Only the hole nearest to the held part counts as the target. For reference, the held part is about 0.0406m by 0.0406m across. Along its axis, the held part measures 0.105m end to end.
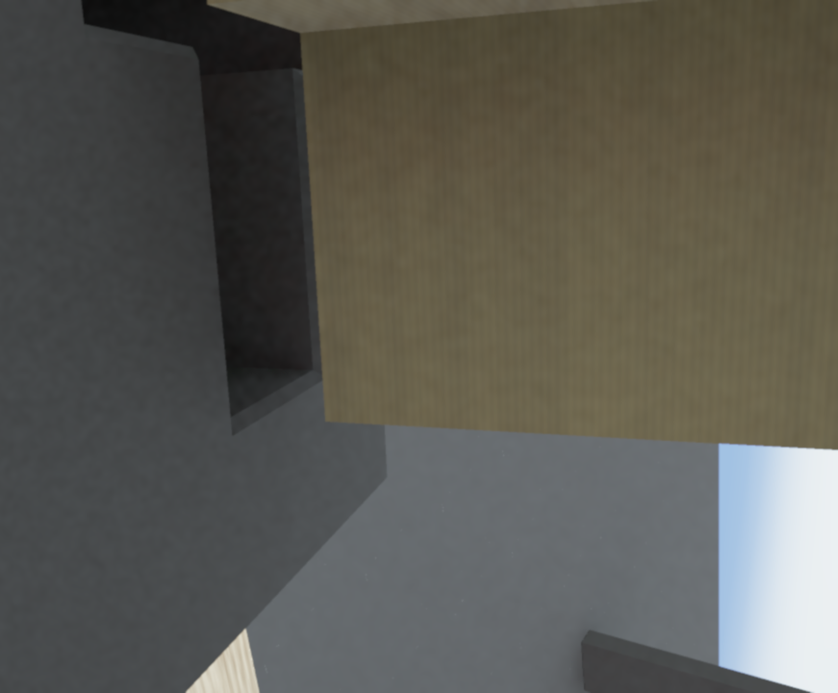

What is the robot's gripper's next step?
It's lined up and straight, so guide it straight in.

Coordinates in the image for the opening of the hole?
(266, 154)

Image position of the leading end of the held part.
(349, 150)

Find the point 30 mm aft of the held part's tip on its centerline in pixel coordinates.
(747, 132)

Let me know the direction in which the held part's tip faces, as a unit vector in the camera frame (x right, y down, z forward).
[-0.95, -0.03, 0.30]

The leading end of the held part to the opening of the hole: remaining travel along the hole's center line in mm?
7.6 mm

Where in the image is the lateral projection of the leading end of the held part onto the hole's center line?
(351, 150)

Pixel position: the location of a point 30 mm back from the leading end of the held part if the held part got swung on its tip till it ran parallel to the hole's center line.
(747, 132)

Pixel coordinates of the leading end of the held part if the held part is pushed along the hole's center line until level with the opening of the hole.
(264, 154)

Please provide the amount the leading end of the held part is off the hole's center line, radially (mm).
0.3 mm
